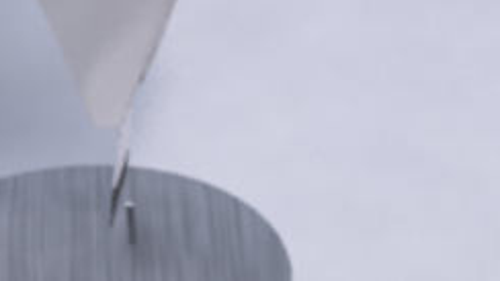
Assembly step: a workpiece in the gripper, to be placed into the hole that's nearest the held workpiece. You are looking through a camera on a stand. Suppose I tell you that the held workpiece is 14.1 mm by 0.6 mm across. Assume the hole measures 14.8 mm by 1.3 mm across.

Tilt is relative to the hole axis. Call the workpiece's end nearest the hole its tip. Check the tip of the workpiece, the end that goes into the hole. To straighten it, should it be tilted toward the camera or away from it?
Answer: Toward the camera
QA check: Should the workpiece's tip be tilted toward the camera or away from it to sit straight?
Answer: The tip should be tilted 5° toward the camera.
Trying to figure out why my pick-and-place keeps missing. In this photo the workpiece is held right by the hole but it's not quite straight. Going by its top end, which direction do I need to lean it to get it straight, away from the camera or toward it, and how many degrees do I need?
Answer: Away from the camera, 5°
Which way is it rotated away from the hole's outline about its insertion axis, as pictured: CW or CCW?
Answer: CW
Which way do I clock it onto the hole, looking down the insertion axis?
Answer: Counterclockwise
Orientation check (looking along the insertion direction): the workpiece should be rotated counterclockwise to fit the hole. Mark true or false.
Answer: True
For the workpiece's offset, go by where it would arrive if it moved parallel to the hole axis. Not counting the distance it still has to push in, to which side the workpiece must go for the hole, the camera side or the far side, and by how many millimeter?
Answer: To the far side, 1 mm.
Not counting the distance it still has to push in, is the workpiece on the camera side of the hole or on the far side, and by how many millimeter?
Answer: On the camera side, 1 mm.
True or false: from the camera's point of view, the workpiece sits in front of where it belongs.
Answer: True
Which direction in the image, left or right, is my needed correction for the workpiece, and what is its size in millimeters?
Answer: Right, 2 mm
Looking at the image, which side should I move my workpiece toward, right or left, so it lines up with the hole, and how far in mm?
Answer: Right, 2 mm
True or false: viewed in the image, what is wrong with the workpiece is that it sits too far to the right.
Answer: False
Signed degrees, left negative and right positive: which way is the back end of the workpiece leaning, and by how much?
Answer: +7°
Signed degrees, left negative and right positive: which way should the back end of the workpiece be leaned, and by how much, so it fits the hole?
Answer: -7°
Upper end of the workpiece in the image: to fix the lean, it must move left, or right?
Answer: left
